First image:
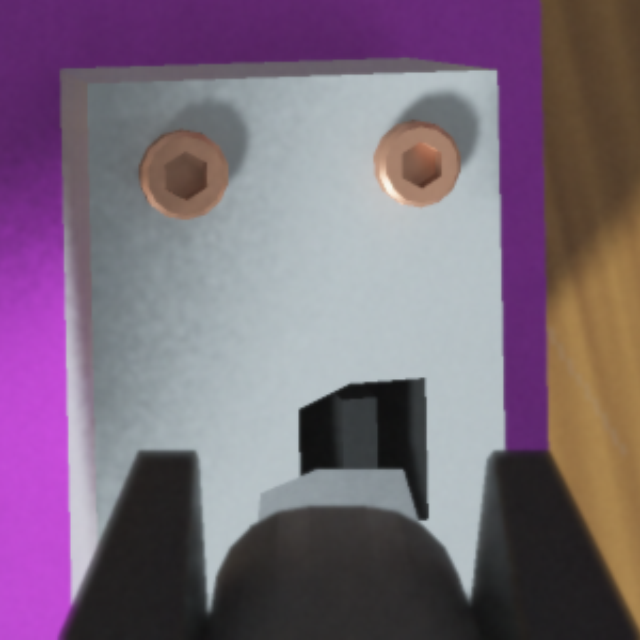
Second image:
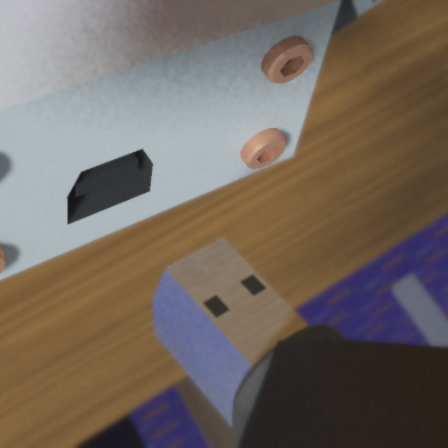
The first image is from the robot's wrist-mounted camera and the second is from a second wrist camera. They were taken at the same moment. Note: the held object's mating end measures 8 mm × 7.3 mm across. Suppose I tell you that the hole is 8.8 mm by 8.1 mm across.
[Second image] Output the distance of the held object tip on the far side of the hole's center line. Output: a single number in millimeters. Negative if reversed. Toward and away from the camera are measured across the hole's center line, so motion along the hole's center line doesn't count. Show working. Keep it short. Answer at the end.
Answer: The second image: leading end at x=193, y=280, hole at x=111, y=184
The first image: leading end at x=331, y=547, hole at x=363, y=454
Let g be the gap along the axis, d the offset away from the second image's camera, and s the offset to the right in the second image
s ≈ 1.7 mm
In the second image it looks 10.4 mm out along the axis: 0.87 g + 0.5 d - 0.01 s = 10.4
In the first image it looks -4.4 mm across the axis (right is positive): 0.92 d + 0.39 s = -4.4
Solving: g = 15.1 mm, d = -5.5 mm
Answer: -5.5
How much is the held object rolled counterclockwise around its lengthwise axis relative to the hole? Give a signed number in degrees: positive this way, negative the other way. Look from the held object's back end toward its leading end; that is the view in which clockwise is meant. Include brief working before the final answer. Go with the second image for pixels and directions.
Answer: Across its leading end, its midline runs from x=151, y=303 to x=232, y=259
Matched to the hole, that would run from x=151, y=304 to x=232, y=258
So it's rolled about 2° clockwise
Answer: -2
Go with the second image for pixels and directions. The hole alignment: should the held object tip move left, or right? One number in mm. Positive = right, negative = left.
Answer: -1.7
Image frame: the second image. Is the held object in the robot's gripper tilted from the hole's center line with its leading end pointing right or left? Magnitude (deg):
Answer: left, 8°
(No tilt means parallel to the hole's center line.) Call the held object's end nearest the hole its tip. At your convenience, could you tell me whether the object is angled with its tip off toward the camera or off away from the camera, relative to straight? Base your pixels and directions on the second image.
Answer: Away
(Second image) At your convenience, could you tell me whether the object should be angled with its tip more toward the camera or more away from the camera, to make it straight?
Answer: Toward
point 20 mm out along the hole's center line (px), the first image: x=470, y=565
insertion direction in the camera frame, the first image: [-0.22, 0.00, 0.97]
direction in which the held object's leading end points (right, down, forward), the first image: [0.00, 0.07, 1.00]
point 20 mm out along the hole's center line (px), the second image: x=215, y=356
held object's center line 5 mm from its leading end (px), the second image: x=228, y=319
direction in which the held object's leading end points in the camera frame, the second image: [-0.67, -0.52, 0.54]
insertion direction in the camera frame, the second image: [-0.57, -0.70, 0.43]
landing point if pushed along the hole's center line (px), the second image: x=111, y=148
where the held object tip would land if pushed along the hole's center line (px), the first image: x=270, y=464
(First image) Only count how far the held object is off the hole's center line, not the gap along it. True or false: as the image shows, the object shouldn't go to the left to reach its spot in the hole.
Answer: True
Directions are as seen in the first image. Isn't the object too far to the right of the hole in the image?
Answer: No
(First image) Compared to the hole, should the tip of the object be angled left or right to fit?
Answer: Left.
